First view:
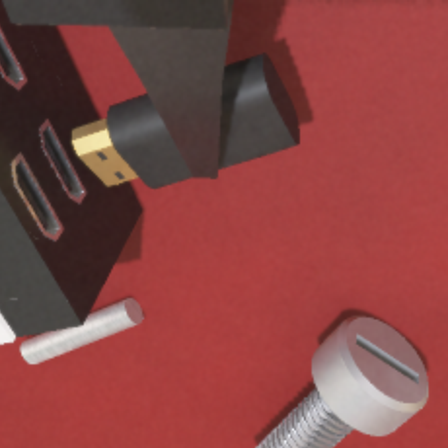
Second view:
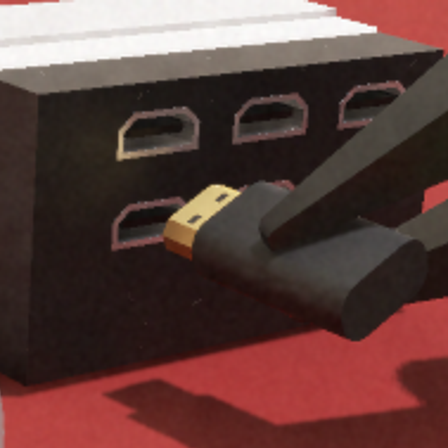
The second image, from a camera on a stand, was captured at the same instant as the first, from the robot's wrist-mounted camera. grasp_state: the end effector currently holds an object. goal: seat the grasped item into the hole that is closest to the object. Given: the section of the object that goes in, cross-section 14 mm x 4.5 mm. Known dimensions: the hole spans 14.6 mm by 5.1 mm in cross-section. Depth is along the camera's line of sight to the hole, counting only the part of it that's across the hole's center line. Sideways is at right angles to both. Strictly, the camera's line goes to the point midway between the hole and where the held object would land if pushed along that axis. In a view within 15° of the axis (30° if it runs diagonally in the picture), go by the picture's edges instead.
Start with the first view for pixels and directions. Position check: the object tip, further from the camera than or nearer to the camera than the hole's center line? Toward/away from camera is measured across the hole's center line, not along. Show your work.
The first view: tip at (92, 162), hole at (61, 165)
The second view: tip at (192, 212), hole at (152, 222)
Let g be the gap along the axis, d the offset away from the first view's camera, and s the offset downward in the first view
s ≈ 0.9 mm
In the first view it looks 5.9 mm out along the axis: 0.87 g + 0.5 d = 5.9
In the second view it looks -3.7 mm across the axis (down is positive): 1.0 d + 0.06 s = -3.7
Solving: g = 8.9 mm, d = -3.8 mm
Answer: nearer

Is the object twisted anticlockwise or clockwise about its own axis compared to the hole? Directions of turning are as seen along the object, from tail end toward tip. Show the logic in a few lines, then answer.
Across its tip, its midline runs from (71, 139) to (112, 183)
Matched to the hole, that would run from (73, 129) to (110, 194)
So it's rolled about 26° anticlockwise
Answer: anticlockwise
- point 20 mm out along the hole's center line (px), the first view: (148, 143)
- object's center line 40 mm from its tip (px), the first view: (278, 101)
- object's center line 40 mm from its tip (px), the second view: (381, 289)
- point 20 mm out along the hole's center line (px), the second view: (234, 255)
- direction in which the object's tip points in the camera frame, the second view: [-0.65, -0.40, 0.64]
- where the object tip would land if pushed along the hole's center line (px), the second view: (156, 198)
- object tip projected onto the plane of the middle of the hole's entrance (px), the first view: (54, 172)

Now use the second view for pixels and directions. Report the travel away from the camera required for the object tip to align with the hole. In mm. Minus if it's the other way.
1.1

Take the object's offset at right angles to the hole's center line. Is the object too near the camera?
Yes
